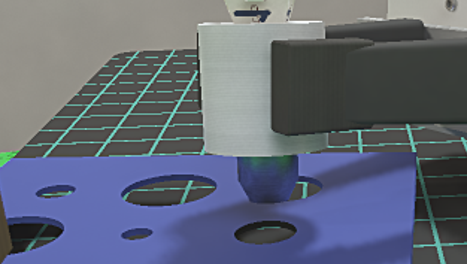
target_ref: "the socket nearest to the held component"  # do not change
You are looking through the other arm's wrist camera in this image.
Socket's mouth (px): (265, 232)
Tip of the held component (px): (269, 199)
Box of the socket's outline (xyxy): [234, 220, 296, 244]
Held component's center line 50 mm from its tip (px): (261, 23)
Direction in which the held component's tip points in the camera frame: [0.02, 0.98, 0.18]
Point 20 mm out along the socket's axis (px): (260, 165)
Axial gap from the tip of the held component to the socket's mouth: 7.2 mm
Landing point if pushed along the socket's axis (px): (271, 223)
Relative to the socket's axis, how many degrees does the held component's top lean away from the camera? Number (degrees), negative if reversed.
8.9
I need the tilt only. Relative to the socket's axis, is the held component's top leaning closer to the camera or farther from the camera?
Farther
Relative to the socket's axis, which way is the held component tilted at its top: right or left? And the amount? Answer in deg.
Right, 1.8 degrees
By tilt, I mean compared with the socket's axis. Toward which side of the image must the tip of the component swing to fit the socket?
Right
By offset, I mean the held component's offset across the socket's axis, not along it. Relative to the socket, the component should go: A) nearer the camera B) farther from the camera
A
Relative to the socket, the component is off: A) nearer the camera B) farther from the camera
B
